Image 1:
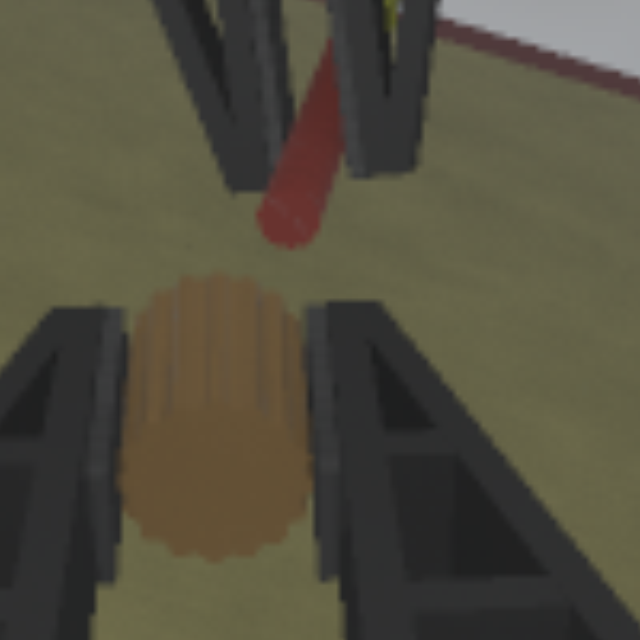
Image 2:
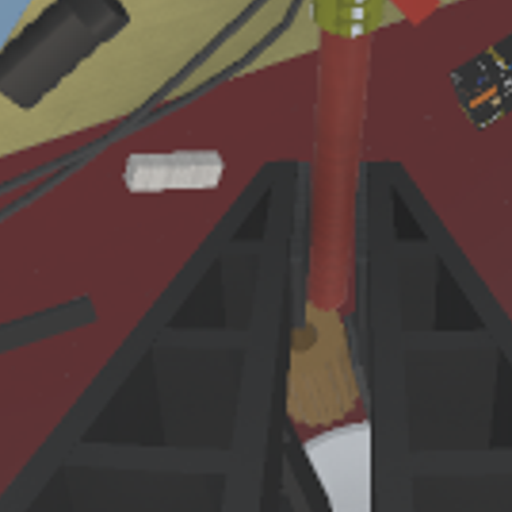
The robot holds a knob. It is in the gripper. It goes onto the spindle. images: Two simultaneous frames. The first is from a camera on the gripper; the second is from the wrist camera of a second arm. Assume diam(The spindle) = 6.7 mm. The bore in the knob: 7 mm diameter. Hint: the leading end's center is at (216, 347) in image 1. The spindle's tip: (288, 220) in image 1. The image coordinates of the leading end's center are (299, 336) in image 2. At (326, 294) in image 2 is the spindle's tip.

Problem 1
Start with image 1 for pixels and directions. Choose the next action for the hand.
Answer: Swing the knob's rear end 10° left and 4° away from the camera, pivoting on its leading end. Move the knob 0.2 cm right and 0.5 cm towards the camera. Then push it straight on.
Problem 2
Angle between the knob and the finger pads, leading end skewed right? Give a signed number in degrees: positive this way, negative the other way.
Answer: 0
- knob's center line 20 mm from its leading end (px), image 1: (215, 464)
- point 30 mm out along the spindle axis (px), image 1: (234, 365)
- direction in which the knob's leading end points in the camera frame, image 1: [-0.01, -0.36, 0.93]
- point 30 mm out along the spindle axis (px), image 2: (320, 377)
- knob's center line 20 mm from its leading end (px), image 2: (316, 383)
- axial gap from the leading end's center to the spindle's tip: 2.0 cm
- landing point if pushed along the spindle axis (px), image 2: (302, 276)
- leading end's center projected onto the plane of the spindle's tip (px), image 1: (254, 252)
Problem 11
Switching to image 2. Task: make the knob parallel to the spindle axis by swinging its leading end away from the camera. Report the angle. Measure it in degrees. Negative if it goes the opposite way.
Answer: 2
